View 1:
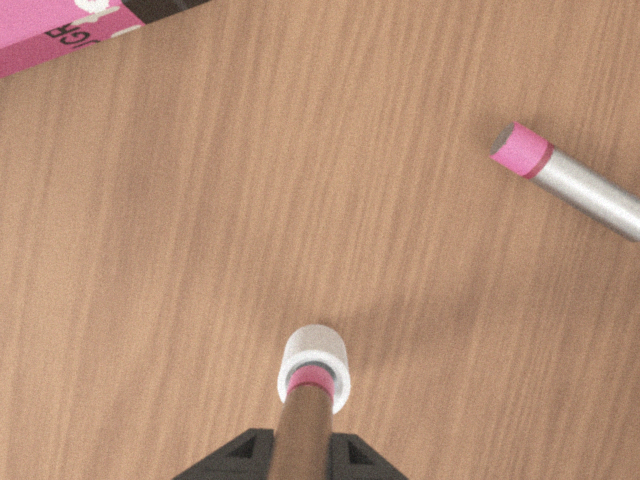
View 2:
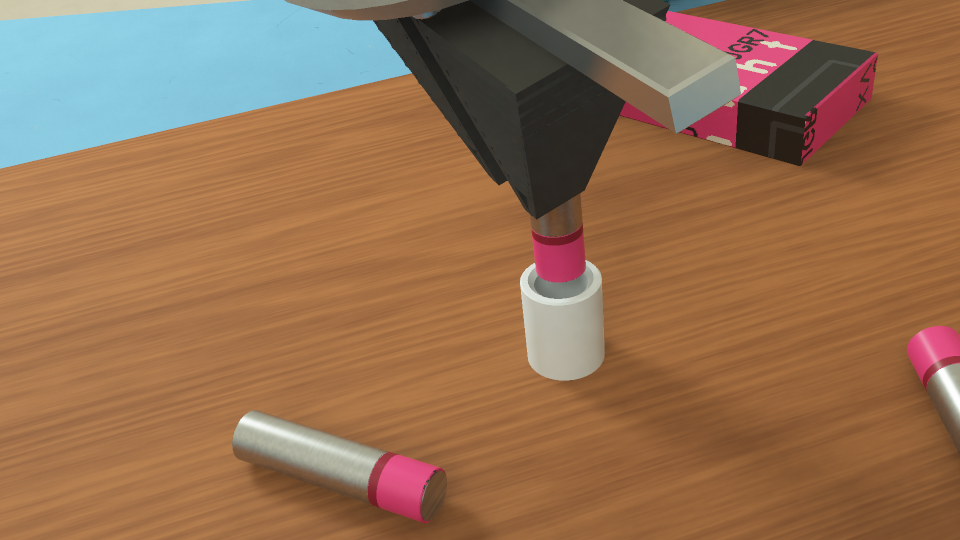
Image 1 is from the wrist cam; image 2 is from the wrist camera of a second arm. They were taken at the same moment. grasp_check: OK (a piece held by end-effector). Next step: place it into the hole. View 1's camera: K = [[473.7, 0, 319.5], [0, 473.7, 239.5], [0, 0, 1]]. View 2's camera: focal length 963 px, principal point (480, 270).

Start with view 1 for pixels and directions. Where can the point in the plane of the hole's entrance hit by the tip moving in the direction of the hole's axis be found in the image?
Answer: (311, 383)

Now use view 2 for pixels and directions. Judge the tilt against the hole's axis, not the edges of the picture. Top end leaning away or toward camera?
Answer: away

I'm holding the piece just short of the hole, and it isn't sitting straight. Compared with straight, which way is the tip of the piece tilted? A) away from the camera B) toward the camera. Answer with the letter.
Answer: B

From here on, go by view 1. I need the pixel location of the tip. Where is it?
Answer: (311, 386)

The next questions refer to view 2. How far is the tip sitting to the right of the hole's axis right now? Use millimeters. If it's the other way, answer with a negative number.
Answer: 0

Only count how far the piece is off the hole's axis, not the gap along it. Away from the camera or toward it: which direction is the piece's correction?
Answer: Toward the camera.

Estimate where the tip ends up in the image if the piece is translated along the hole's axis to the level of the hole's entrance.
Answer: (561, 276)

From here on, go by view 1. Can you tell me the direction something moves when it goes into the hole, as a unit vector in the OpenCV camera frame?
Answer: [0.01, -0.11, 0.99]

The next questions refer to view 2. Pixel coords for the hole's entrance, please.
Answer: (560, 278)

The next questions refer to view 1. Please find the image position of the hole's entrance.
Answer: (314, 385)

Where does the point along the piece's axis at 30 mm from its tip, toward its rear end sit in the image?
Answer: (300, 460)

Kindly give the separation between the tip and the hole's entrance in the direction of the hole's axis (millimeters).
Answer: 2 mm

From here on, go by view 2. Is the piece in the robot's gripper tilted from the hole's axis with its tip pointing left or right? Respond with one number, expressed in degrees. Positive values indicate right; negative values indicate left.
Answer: 1.1

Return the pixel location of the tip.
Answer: (560, 269)

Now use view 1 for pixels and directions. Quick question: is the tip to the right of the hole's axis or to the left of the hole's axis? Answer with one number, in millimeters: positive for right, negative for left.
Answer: -1
